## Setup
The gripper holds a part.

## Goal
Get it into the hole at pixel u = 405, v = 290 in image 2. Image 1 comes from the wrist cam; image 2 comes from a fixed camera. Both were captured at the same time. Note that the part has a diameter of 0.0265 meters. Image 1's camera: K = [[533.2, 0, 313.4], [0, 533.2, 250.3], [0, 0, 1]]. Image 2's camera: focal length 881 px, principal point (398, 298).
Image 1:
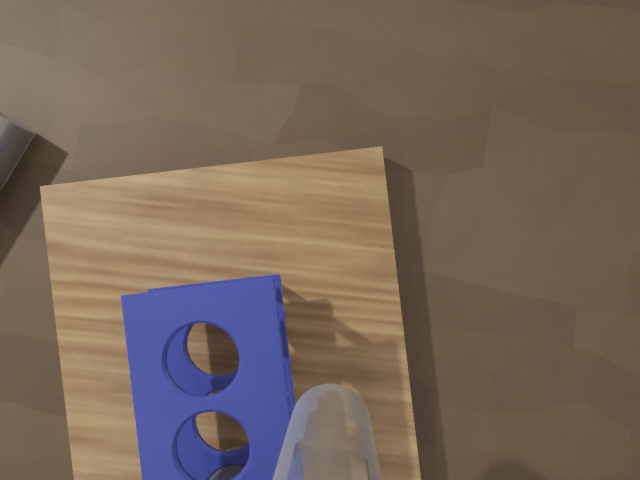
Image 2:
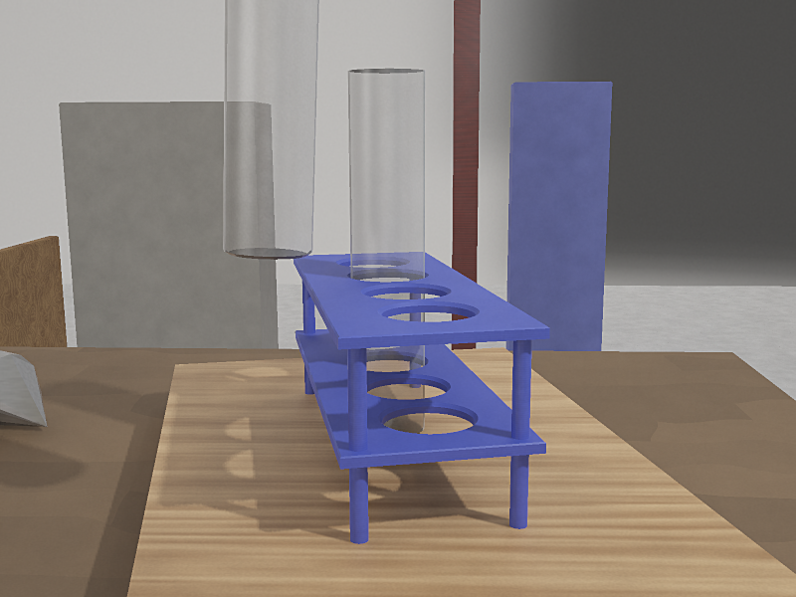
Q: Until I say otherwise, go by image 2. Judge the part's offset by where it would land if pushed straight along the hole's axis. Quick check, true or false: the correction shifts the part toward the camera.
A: False

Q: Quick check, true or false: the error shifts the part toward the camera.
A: True

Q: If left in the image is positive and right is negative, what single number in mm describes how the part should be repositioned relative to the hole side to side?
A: -42.4 mm

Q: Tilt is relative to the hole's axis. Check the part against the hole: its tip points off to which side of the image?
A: Left
